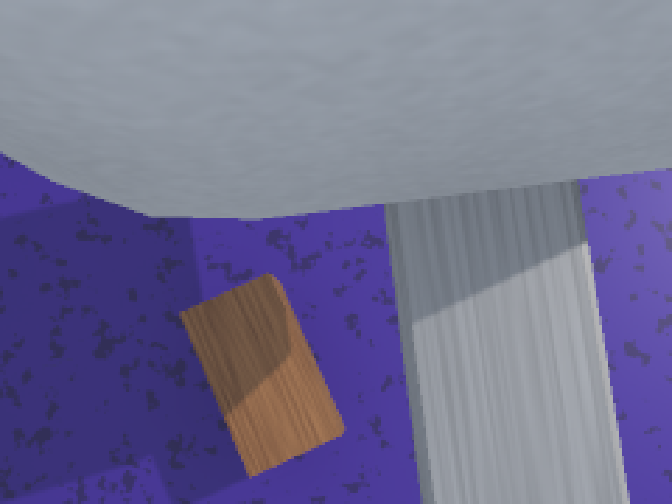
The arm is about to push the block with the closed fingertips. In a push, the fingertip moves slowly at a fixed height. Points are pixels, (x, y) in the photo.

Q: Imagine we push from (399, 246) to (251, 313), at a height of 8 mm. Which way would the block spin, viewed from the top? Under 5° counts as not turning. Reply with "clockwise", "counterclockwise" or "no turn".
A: counterclockwise
